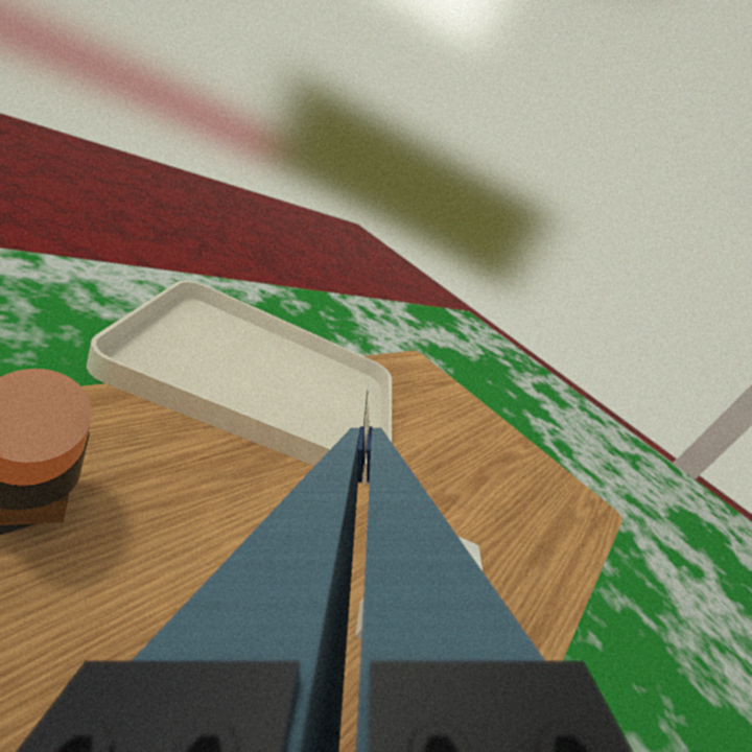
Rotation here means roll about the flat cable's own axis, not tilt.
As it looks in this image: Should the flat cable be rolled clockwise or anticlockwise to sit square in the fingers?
anticlockwise
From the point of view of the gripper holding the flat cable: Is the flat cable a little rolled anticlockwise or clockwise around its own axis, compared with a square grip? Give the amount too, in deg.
6° clockwise
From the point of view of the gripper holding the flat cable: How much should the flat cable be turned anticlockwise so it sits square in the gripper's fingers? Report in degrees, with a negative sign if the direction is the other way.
6
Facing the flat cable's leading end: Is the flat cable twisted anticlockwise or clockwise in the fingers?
anticlockwise
